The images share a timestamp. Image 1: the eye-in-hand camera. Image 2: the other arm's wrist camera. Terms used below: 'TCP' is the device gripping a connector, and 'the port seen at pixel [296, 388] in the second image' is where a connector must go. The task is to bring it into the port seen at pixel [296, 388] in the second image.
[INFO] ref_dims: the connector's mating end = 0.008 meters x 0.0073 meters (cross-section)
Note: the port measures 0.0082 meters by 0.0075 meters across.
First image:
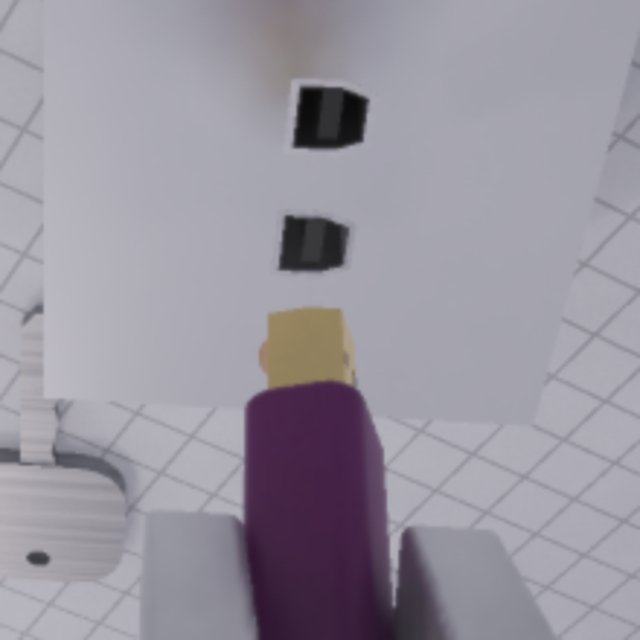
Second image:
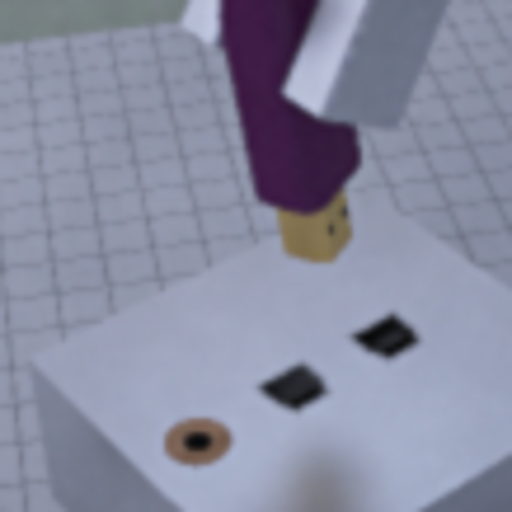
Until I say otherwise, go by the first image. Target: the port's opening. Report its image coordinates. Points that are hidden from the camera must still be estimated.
[313, 244]
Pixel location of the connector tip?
[312, 330]
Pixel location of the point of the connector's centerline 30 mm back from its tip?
[319, 594]
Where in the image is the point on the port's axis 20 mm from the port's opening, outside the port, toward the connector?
[323, 365]
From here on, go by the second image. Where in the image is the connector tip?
[321, 244]
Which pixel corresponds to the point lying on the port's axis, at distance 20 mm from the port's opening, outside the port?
[292, 282]
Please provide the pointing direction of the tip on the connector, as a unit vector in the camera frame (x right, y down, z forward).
[0.15, 0.75, 0.65]
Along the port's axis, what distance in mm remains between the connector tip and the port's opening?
22.2 mm
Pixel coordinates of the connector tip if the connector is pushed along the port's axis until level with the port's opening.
[323, 362]
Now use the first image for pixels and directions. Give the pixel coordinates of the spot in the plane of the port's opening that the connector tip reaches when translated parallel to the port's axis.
[302, 197]
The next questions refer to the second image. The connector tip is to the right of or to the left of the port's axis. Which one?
Right
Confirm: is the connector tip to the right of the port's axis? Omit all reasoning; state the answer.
Yes
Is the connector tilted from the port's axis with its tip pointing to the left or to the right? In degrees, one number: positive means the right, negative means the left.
+7
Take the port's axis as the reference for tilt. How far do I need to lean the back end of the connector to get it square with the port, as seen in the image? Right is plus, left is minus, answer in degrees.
7°
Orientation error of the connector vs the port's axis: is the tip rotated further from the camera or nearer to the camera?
Further
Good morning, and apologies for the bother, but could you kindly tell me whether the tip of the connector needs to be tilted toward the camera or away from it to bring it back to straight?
Toward
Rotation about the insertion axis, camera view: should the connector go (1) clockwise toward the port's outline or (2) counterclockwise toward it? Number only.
1
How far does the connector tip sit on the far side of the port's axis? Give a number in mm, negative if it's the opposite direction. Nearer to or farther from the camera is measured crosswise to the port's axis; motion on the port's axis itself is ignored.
+5.7
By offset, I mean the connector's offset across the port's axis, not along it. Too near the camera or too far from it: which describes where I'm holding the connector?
Too far from it.
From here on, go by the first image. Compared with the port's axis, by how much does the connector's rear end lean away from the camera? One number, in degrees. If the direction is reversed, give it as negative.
+8
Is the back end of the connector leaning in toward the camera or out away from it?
away
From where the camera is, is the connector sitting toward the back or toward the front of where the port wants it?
front
